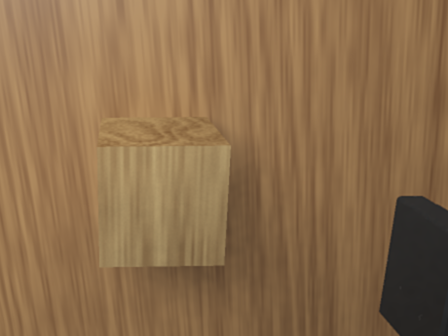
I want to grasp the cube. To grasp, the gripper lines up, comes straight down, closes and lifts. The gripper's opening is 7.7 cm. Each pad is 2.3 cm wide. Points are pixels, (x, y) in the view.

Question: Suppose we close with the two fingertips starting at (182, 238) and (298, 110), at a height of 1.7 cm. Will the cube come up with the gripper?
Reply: No.
